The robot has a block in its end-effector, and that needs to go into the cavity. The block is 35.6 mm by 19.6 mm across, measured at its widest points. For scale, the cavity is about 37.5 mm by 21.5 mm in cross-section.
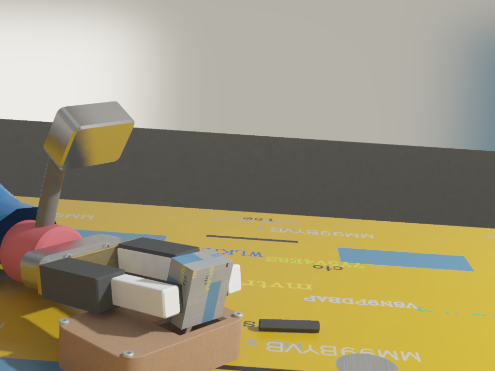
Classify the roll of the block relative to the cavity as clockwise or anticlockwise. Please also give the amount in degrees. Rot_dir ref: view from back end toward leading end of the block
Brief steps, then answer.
Across its leading end, its midline runs from x=180, y=309 to x=202, y=323
Matched to the cavity, that would run from x=180, y=309 to x=201, y=323
So it's rolled about 1° anticlockwise
Answer: 1 degree anticlockwise
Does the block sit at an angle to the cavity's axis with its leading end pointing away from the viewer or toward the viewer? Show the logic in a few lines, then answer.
Leading end at x=191, y=316
30 mm back along its center line: x=200, y=273
If it were straight, that would be at x=193, y=270
The difference has a component of 1.4 px toward the viewer
At about 0.54 px/mm, that's 1.4 / 0.54 = 2.6 mm
Its back end leans asin(2.6 / 30) = 5° that way, so its leading end points away from the viewer
Answer: away
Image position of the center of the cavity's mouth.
x=190, y=320
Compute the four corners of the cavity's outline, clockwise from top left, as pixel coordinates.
x=156, y=322, x=199, y=308, x=223, y=318, x=180, y=333
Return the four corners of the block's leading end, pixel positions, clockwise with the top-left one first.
x=160, y=315, x=200, y=303, x=221, y=317, x=181, y=329
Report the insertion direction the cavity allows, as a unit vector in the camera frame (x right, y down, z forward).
[-0.06, 0.97, 0.23]
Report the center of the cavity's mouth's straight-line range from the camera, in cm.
53.0 cm
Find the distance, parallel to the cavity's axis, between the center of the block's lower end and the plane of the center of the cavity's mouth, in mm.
3.4 mm
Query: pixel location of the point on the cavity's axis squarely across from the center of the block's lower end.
x=190, y=315
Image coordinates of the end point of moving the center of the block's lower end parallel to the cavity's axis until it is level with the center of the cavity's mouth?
x=191, y=321
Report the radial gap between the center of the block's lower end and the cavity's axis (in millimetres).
1.1
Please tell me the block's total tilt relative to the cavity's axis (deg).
10
